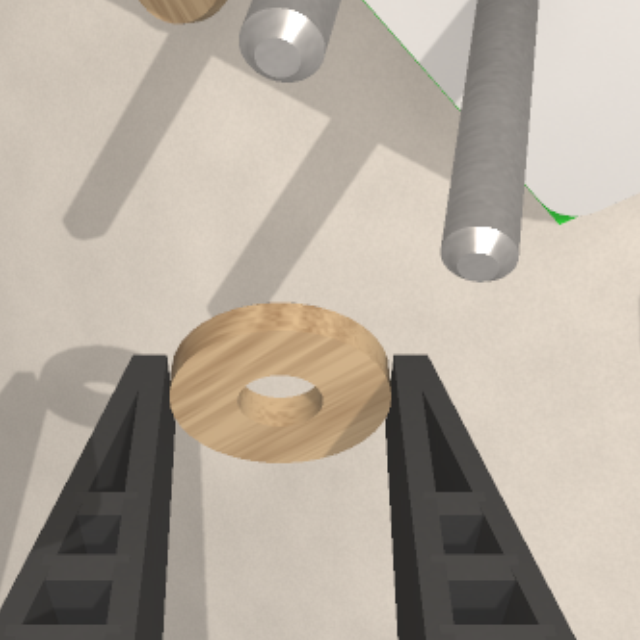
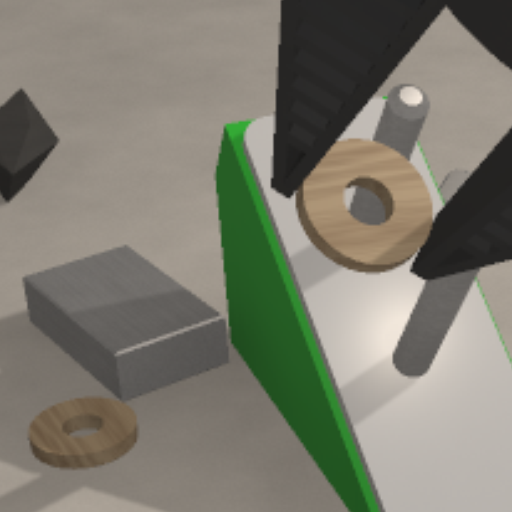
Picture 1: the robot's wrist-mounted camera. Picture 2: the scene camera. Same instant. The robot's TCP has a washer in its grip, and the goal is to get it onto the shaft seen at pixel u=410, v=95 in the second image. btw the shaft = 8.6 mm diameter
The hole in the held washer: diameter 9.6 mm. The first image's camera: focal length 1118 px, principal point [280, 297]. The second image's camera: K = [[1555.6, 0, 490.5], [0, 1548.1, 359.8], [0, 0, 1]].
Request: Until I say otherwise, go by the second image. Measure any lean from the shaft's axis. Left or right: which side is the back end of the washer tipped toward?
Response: Right
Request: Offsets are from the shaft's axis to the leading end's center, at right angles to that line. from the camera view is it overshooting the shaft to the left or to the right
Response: to the left
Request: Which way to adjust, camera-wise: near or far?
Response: Far.
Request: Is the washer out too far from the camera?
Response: No
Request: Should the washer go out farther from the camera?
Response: Yes
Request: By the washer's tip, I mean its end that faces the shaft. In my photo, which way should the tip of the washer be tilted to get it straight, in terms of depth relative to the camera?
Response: Toward the camera
